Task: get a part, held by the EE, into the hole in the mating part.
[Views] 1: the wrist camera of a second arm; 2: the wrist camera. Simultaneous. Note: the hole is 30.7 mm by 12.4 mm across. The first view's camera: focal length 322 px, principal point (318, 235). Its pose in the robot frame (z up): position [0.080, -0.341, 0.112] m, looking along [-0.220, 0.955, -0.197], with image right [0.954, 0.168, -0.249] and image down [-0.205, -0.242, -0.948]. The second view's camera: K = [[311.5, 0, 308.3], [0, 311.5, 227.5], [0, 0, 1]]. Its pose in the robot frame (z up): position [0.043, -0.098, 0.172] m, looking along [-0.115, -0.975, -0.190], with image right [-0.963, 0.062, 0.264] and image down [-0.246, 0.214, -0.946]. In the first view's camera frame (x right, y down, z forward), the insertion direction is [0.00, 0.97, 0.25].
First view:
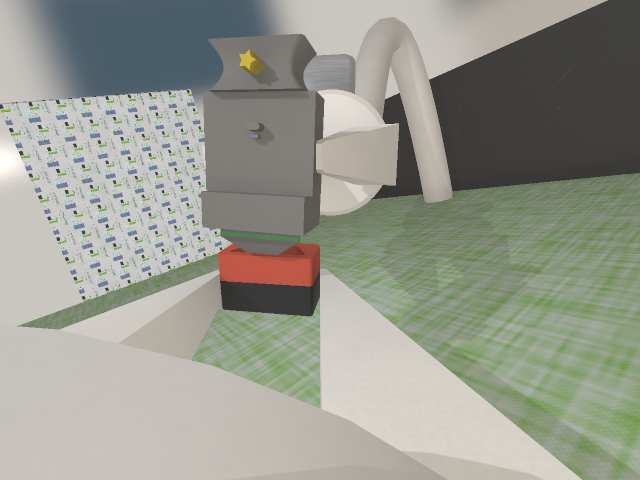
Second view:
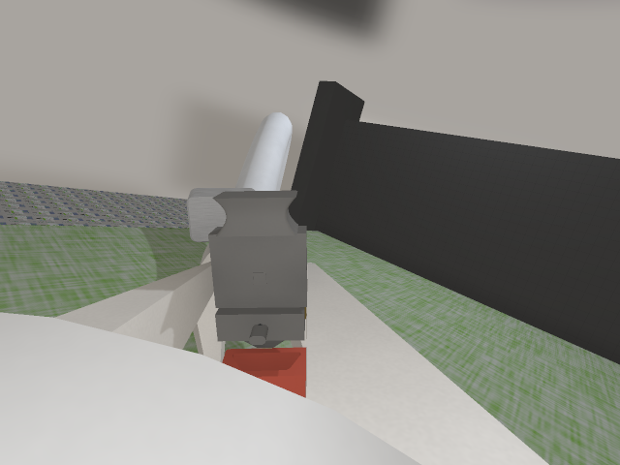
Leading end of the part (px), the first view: (264, 252)
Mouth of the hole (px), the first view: (270, 249)
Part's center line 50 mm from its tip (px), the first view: (264, 112)
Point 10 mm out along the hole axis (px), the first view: (269, 225)
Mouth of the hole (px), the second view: (266, 361)
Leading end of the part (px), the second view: (266, 344)
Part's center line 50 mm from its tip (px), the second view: (260, 242)
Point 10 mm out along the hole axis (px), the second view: (265, 340)
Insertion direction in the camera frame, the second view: [-0.02, 0.98, 0.21]
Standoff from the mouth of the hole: 1.7 mm
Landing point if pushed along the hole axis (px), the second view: (266, 347)
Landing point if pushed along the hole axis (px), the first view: (264, 256)
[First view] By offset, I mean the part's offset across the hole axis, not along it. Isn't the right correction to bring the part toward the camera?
No
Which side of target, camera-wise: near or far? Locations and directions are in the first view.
Near.
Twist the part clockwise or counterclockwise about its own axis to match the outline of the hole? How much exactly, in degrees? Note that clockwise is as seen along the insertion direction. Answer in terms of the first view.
Counterclockwise, 4 degrees
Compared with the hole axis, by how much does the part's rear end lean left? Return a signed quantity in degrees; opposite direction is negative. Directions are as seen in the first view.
-3
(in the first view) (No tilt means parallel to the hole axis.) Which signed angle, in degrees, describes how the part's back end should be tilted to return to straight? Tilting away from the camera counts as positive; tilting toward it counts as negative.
-2°
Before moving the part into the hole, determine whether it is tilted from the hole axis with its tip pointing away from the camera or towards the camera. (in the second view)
Away
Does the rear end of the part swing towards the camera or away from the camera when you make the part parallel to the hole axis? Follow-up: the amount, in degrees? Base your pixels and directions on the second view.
Away, 3 degrees
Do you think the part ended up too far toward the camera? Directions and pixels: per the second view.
No
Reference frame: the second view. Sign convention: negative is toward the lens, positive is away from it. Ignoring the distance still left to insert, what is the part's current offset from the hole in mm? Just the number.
10.0
